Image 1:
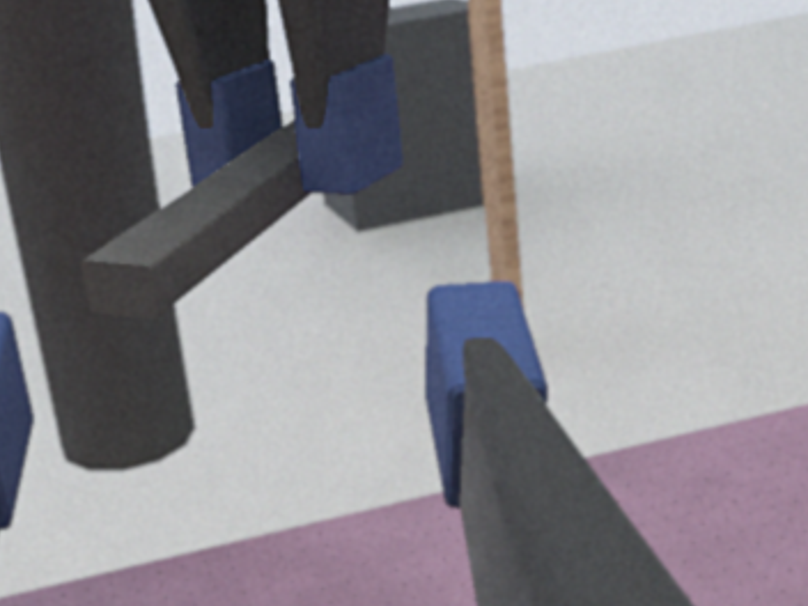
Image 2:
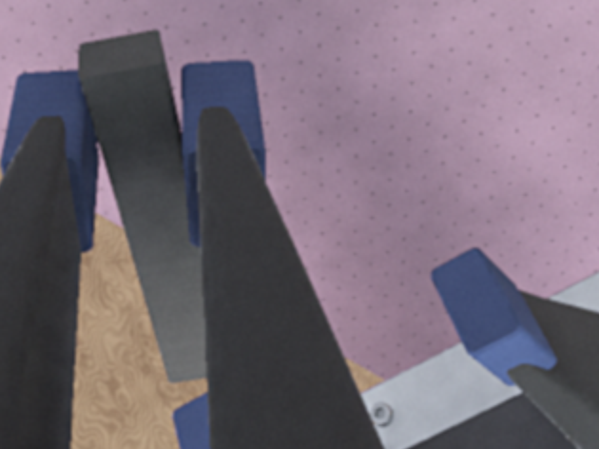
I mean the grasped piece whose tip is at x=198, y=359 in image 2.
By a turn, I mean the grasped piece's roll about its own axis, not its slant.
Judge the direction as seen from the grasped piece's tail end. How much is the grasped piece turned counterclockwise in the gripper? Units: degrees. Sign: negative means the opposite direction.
3.2
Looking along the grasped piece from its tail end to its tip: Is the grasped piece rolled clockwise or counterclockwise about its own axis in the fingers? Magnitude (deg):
3.2° counterclockwise
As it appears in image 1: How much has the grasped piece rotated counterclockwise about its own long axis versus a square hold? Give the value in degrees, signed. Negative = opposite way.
-3.2
